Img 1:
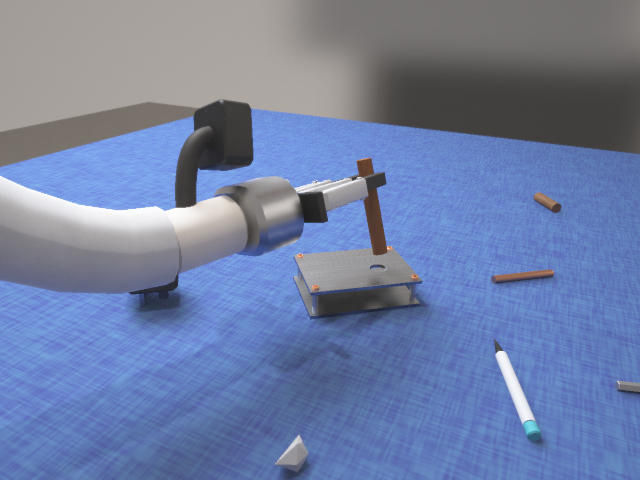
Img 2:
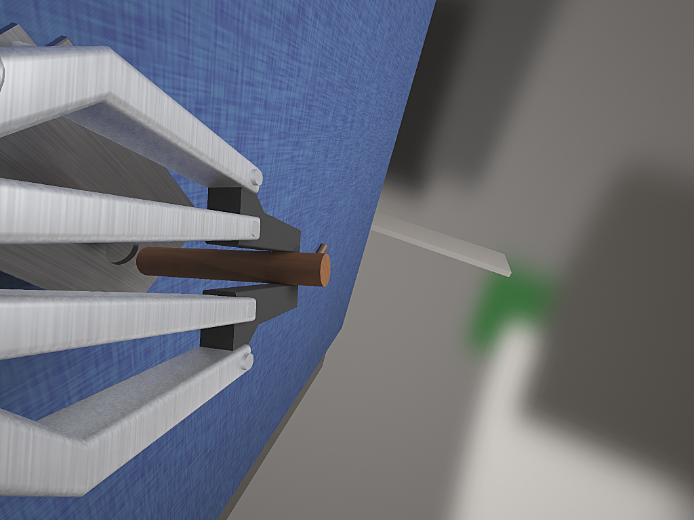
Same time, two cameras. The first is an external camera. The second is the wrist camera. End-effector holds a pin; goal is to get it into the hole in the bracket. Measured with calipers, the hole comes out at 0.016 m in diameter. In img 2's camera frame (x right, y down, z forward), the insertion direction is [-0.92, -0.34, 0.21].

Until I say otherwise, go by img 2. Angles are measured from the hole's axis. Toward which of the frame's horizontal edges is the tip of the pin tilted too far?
Toward the bottom edge
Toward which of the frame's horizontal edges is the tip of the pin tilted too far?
Toward the bottom edge
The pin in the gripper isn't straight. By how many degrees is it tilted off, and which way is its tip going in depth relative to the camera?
6.7°, tip away from the camera
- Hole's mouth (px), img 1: [378, 268]
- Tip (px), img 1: [380, 253]
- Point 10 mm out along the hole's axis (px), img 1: [379, 258]
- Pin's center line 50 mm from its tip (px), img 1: [370, 199]
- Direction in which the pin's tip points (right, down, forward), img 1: [0.20, 0.96, 0.21]
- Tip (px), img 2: [149, 261]
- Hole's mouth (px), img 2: [122, 248]
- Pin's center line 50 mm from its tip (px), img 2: [245, 266]
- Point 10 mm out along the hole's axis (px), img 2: [139, 256]
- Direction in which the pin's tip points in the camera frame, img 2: [-0.97, -0.04, 0.24]
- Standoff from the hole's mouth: 15.7 mm
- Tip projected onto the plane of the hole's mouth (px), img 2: [123, 249]
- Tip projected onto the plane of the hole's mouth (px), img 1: [378, 268]
